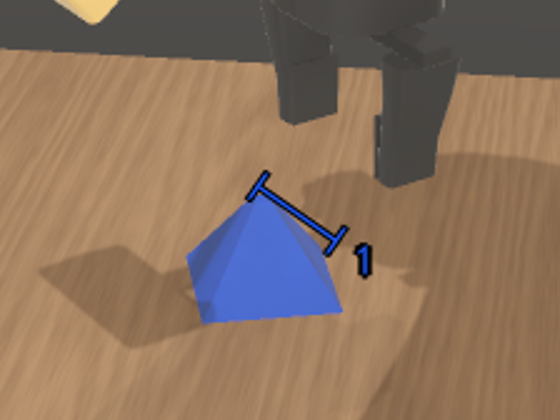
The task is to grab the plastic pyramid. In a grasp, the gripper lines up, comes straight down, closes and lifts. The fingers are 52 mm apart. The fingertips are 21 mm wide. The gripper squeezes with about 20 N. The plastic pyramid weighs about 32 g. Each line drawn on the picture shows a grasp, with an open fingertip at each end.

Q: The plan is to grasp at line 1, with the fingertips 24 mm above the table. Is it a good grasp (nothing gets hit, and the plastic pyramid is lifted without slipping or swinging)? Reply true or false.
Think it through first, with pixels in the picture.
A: Open fingertips: (257, 186) and (336, 240)
Way in: clear.
The fingers overlap it by 9 mm from their tips.
They meet a corner or a slope.
That's too steep for friction to hold.
Answer: false
